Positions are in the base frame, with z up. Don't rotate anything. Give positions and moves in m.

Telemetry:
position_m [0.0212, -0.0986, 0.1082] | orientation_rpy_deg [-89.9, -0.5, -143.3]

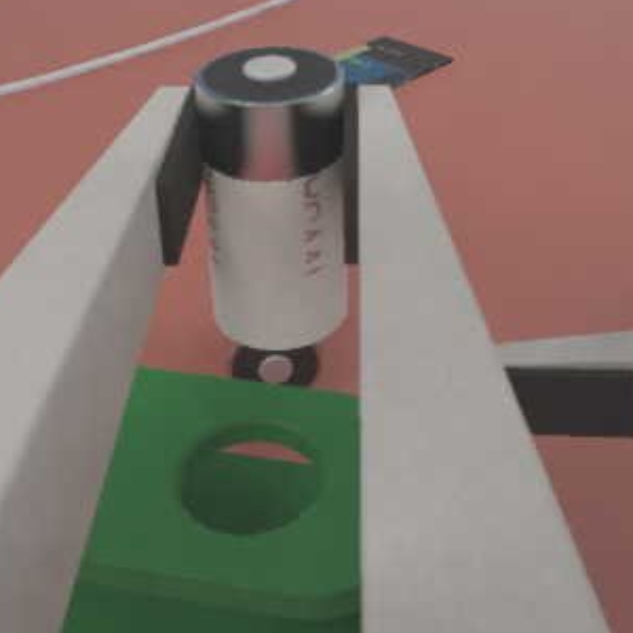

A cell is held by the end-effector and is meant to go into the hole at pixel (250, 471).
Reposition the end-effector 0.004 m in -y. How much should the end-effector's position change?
[0.0000, -0.0040, 0.0000]
